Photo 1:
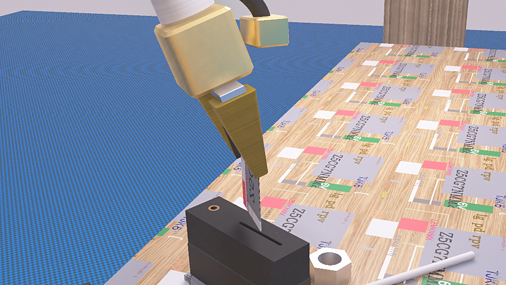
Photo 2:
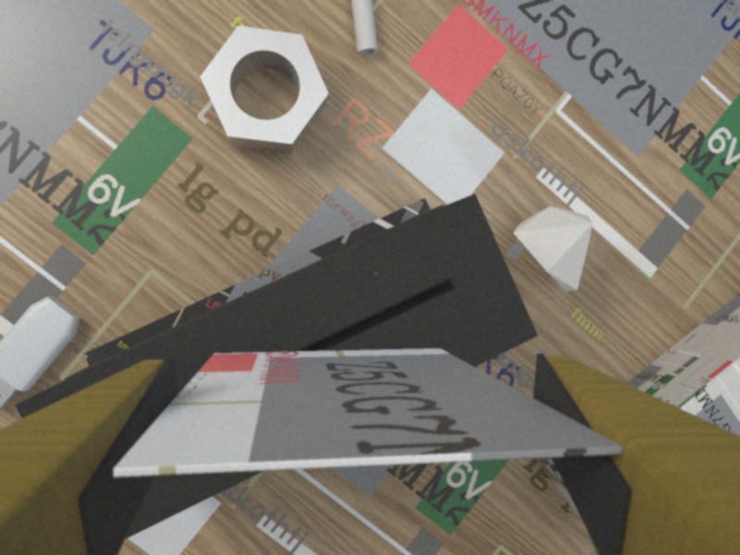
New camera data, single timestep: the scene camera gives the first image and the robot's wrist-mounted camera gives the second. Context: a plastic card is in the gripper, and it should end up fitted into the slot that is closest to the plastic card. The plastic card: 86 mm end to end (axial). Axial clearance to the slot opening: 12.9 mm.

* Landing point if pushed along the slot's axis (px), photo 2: [326, 346]
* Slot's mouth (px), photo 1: [259, 233]
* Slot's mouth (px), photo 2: [357, 329]
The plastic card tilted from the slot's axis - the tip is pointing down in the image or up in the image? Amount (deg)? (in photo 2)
0°
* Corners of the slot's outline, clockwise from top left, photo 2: [257, 370], [450, 279], [454, 288], [261, 380]
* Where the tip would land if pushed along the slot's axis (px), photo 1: [252, 229]
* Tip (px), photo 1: [252, 217]
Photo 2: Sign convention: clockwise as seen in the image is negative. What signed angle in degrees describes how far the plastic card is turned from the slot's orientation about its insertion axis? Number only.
-24
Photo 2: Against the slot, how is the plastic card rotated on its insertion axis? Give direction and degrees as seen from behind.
Clockwise 24°
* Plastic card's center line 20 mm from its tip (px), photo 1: [251, 197]
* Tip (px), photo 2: [329, 352]
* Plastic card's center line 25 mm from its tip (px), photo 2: [337, 369]
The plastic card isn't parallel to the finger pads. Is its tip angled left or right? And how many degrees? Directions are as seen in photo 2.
6° left
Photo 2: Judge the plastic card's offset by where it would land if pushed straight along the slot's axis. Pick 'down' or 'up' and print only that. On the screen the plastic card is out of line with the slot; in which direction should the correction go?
up
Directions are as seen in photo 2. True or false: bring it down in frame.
False
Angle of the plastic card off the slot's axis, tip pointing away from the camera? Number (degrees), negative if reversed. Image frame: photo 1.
0
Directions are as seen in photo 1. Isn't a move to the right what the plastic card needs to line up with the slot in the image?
Yes
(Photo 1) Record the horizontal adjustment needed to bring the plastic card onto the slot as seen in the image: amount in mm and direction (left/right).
6 mm right
